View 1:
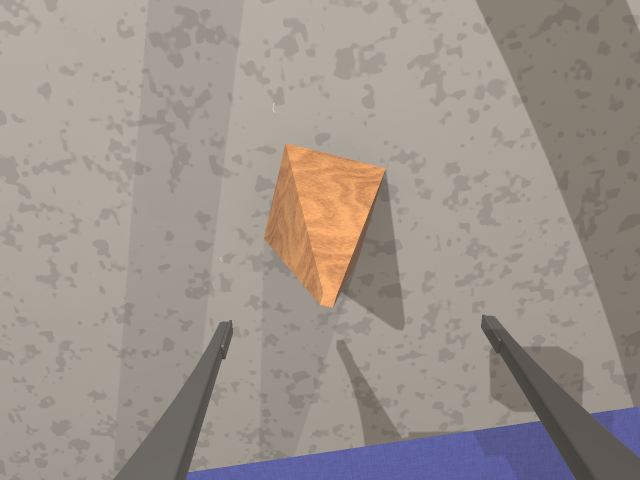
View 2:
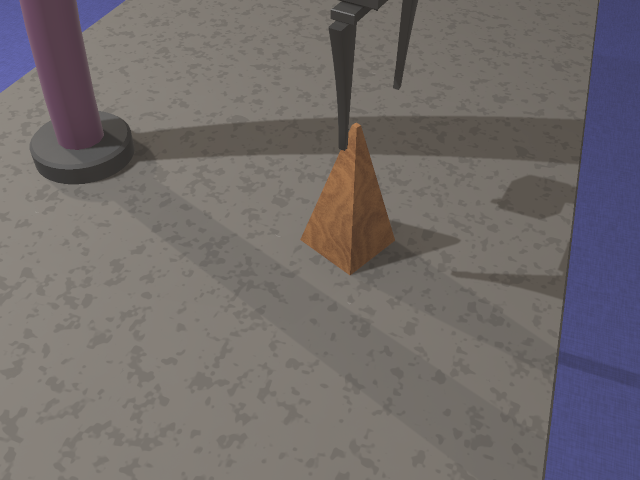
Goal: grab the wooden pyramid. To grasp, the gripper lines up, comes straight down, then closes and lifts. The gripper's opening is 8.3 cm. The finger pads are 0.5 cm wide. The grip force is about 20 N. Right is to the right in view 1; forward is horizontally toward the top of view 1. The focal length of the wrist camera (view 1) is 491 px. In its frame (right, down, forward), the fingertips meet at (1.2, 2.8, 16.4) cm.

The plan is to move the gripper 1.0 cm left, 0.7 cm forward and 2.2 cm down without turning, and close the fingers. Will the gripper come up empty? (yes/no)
no

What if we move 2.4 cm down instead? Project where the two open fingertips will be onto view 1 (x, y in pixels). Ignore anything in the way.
(242, 293) and (461, 288)

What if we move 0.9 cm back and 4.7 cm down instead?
(251, 288) and (444, 284)

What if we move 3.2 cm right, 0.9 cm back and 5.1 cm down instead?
(325, 282) and (515, 278)
